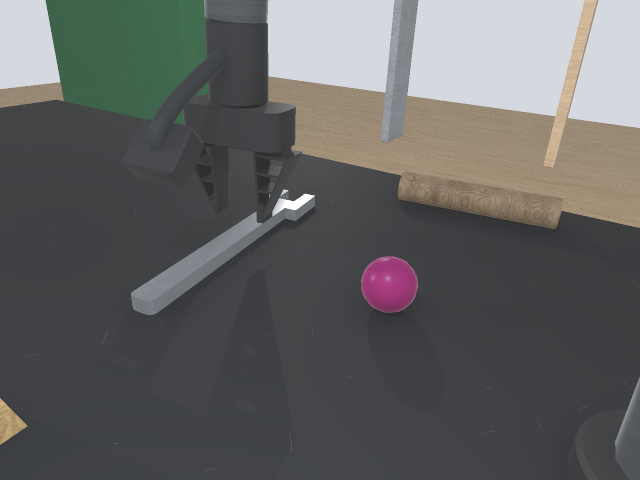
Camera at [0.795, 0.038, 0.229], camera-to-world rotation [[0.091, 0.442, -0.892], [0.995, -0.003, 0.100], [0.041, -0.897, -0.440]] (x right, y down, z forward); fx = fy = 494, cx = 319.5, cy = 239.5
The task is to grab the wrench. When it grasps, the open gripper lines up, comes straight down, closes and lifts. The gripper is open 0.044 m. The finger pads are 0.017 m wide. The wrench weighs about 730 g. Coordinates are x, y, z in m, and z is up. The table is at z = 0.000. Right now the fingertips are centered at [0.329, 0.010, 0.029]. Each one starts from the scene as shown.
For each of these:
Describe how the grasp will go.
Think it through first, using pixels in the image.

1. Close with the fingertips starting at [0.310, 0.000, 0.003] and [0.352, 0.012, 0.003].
Open fingertips: [235, 229] and [244, 247]
Their height above the table: 0.003 m
Way in: a finger hits the wrench at [234, 240].
Answer: A finger hits the wrench on the way in.

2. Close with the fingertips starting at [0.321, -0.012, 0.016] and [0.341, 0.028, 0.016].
Open fingertips: [222, 222] and [260, 230]
Their height above the table: 0.016 m
Way in: clear.
Between the pads: nothing. They close 0.003 m short of it.
Answer: The fingers miss it, and close on air.
